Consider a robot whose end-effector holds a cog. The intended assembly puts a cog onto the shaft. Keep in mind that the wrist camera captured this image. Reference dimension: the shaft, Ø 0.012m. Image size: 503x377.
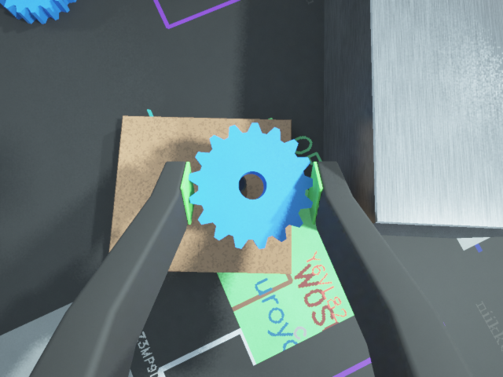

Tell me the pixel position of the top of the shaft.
(235, 183)

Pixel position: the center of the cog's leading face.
(250, 187)

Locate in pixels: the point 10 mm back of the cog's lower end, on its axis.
(252, 185)

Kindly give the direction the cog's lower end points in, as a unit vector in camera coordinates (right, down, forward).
[-0.08, 0.06, 1.00]

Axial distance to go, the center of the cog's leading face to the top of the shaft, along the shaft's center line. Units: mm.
Hard to tell from nearly end-on: probably 7 to 25 mm. A look from the side would help.

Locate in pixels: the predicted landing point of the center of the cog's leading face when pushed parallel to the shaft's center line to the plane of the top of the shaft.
(250, 192)

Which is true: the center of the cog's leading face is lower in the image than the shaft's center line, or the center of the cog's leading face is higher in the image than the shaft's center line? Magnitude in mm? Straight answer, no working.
lower, 5 mm

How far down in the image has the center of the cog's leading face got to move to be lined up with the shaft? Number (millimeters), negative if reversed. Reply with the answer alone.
-5

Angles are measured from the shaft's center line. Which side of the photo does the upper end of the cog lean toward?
The right.

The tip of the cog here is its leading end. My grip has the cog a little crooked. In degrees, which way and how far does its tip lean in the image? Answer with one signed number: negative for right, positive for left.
4°

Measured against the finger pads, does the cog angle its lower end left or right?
left

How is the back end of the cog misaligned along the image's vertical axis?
Tilted down

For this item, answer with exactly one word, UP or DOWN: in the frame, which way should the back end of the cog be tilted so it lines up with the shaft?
UP
